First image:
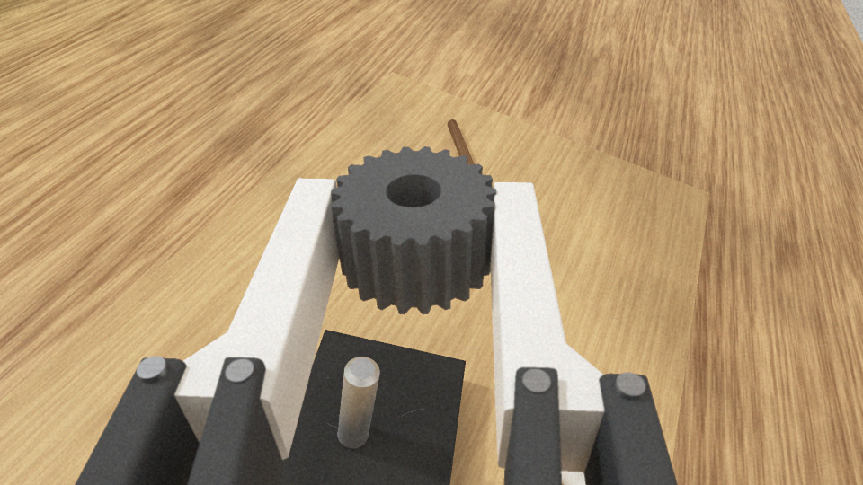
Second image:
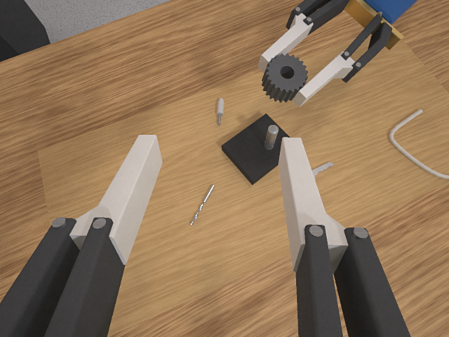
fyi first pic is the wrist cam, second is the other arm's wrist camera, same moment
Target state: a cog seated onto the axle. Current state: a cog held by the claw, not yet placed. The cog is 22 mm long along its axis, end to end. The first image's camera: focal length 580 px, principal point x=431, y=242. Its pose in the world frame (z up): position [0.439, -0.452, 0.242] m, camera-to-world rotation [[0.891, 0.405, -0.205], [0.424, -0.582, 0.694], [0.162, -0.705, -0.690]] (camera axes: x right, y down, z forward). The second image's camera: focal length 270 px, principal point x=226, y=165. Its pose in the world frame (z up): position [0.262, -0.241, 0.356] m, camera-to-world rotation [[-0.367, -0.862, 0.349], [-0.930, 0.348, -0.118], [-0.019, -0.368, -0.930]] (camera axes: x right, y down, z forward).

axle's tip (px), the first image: x=362, y=368
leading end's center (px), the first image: x=416, y=258
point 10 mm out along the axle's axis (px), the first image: x=364, y=352
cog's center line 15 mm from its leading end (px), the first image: x=414, y=213
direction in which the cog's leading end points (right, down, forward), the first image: [0.01, 0.75, 0.66]
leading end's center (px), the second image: x=280, y=84
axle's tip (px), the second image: x=273, y=128
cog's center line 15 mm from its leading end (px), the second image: x=285, y=76
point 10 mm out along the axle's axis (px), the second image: x=274, y=124
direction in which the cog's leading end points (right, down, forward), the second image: [-0.07, 0.21, 0.97]
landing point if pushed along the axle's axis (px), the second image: x=271, y=119
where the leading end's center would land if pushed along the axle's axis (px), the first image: x=388, y=391
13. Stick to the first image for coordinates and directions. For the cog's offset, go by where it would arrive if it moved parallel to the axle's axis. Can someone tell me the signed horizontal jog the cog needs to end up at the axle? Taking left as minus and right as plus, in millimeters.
-10.2 mm
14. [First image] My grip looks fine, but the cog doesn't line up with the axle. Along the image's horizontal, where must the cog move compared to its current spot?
To the left of it.
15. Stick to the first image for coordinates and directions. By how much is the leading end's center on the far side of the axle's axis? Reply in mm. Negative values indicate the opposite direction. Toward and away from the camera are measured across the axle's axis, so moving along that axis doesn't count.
-7.5
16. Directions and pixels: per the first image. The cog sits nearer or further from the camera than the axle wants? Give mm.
Nearer, 7.5 mm.
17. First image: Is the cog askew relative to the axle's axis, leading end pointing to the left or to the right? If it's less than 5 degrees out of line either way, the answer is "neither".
right
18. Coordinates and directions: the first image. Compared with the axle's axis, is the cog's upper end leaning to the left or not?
yes
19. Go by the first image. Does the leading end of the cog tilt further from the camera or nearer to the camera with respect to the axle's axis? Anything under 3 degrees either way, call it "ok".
ok
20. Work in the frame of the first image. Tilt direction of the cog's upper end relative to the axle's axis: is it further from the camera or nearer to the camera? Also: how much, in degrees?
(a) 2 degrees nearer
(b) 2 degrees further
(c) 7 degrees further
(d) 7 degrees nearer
b
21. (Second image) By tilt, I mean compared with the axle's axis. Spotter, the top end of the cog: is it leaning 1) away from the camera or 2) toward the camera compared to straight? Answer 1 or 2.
2
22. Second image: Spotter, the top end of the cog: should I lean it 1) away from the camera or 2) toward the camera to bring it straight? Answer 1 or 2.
1
